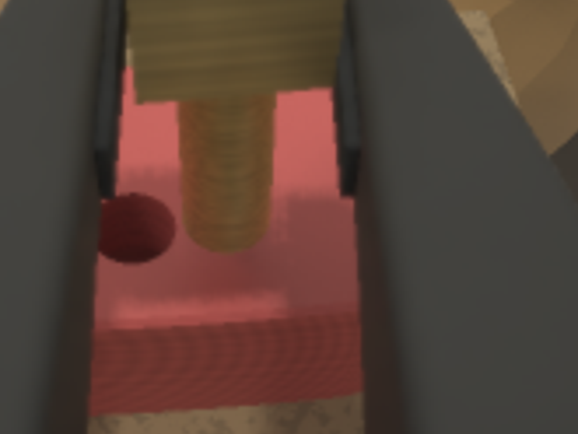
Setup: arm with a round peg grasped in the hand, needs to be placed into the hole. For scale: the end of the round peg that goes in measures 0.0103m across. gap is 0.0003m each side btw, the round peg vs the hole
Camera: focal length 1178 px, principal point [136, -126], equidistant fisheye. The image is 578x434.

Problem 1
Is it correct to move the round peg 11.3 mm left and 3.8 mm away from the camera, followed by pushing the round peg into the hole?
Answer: Yes. It's already straight, so go ahead.
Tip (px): [226, 217]
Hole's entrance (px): [132, 228]
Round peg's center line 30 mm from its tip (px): [226, 41]
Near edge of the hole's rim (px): [131, 264]
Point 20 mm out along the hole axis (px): [127, 127]
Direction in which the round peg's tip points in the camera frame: [0.06, 0.78, 0.62]
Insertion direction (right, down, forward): [0.03, 0.78, 0.62]
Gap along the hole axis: 7.7 mm
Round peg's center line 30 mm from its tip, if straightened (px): [235, 42]
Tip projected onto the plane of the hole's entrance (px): [224, 252]
